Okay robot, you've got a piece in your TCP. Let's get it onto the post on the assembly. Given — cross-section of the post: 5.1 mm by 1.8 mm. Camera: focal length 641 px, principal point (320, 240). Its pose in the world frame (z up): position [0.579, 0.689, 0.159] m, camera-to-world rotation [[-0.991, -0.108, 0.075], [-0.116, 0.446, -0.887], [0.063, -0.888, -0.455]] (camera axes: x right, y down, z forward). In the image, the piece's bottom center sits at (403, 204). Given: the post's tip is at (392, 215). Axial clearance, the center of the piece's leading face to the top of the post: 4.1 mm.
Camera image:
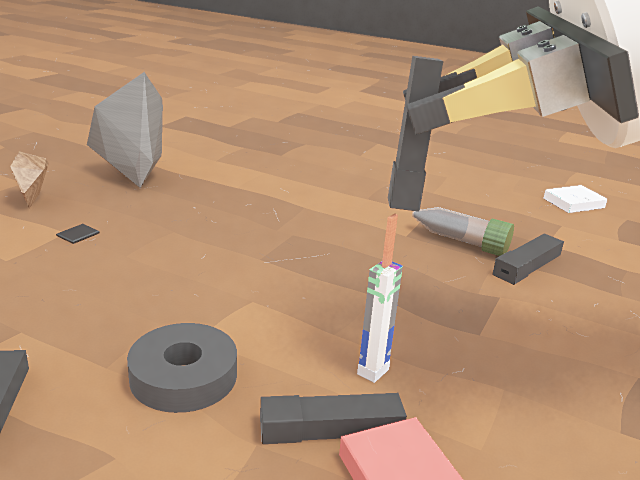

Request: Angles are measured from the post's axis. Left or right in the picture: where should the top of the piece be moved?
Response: Left

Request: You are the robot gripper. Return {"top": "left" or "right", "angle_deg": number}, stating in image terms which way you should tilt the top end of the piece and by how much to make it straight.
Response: {"top": "left", "angle_deg": 2}

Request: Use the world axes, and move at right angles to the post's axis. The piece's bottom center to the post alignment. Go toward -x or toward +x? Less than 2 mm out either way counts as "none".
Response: +x

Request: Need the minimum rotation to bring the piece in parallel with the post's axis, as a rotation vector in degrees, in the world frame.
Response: [-8, 2, 0]

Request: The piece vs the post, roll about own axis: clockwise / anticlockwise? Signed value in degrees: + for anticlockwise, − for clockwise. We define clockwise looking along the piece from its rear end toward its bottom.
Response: 34

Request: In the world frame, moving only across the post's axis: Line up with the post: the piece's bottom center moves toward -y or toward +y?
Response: +y

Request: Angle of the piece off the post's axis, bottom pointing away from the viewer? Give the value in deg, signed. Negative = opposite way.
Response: -8

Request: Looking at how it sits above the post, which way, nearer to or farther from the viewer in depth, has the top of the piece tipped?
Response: Away from the viewer

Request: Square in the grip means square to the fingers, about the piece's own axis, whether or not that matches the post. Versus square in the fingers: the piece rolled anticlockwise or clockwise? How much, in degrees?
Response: 0°

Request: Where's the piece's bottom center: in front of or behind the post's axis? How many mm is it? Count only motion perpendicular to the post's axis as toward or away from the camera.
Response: behind, 2.3 mm

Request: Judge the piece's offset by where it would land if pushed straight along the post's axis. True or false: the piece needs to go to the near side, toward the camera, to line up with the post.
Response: True

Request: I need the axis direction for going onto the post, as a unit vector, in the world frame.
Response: [0.00, 0.00, -1.00]

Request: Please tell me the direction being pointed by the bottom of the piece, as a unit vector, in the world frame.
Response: [0.04, 0.14, -0.99]
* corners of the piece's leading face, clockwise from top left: (387, 197), (415, 201), (419, 212), (389, 208)
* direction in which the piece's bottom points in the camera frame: [-0.12, 0.94, 0.33]
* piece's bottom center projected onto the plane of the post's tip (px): (401, 213)
